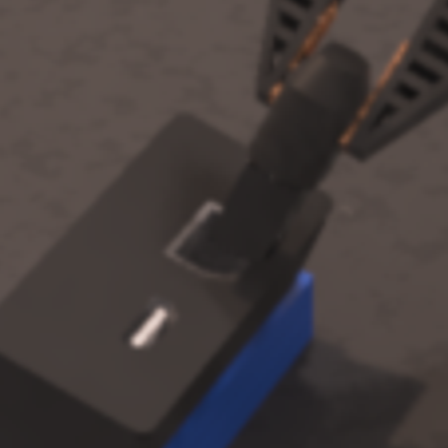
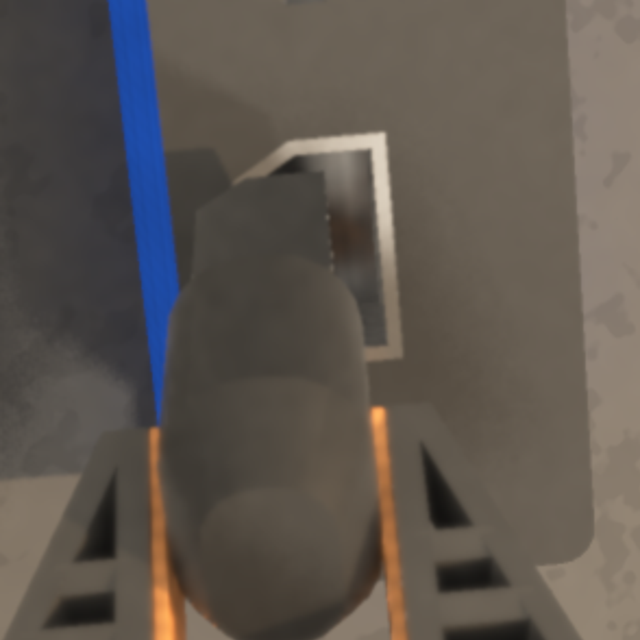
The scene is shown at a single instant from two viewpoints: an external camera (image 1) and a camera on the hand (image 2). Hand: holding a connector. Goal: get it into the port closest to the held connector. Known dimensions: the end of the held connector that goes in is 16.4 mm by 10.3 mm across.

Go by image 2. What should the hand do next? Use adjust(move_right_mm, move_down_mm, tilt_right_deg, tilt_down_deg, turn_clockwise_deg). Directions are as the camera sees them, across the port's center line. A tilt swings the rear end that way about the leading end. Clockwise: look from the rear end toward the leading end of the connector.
adjust(3.9, -0.3, -1, -16, 0)
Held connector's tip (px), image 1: (244, 241)
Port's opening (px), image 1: (218, 245)
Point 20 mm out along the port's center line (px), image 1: (257, 163)
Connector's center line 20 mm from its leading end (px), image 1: (296, 147)
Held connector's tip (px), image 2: (268, 267)
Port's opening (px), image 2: (316, 253)
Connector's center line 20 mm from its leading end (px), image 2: (270, 403)
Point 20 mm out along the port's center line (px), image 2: (319, 310)
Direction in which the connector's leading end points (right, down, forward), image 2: [-0.05, -0.49, 0.87]
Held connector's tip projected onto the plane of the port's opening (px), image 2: (269, 258)
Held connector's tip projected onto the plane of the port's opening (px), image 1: (237, 256)
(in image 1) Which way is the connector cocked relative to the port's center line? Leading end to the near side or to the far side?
Near side
